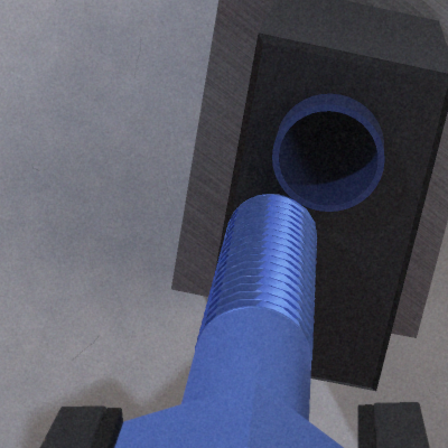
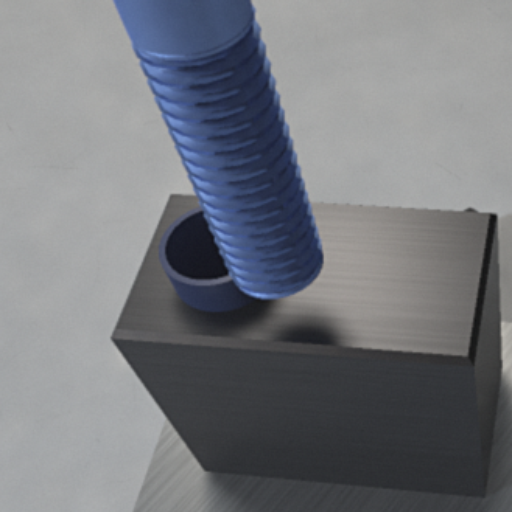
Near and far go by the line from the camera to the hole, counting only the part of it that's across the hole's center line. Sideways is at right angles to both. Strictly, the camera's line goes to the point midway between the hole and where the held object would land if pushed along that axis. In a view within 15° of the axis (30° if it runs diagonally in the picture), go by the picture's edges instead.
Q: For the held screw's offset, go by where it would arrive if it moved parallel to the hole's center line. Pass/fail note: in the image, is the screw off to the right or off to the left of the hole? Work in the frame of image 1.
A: Off to the left

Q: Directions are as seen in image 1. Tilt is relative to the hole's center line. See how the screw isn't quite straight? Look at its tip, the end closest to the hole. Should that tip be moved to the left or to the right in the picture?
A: Right

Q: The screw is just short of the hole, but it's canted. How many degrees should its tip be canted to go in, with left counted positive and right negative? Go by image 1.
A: -2.1°

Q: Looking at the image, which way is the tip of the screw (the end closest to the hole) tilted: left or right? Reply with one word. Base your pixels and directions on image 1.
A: left

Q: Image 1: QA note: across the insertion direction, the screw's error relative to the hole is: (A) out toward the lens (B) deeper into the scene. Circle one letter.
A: B

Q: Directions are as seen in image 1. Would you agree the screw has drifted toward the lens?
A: No
